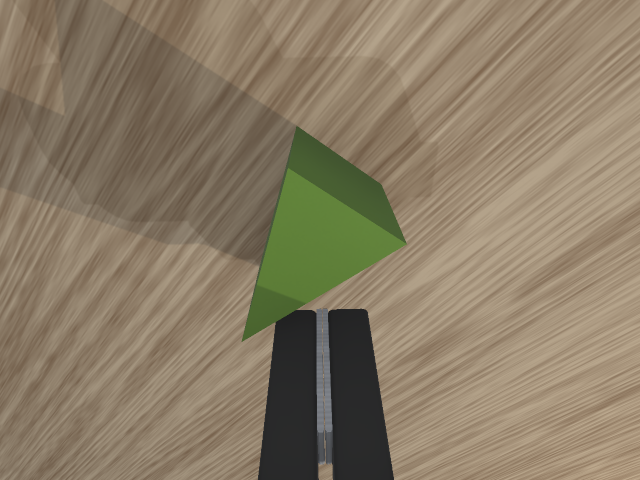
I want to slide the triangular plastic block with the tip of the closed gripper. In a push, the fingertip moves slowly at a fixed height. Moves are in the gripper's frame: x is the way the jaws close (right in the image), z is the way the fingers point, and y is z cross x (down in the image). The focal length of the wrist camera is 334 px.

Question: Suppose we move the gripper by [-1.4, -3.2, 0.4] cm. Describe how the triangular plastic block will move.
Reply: It slides, and turns clockwise by about 35° (seen from above).

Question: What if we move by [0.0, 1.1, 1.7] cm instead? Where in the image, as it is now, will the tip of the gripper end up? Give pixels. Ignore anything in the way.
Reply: [322, 311]
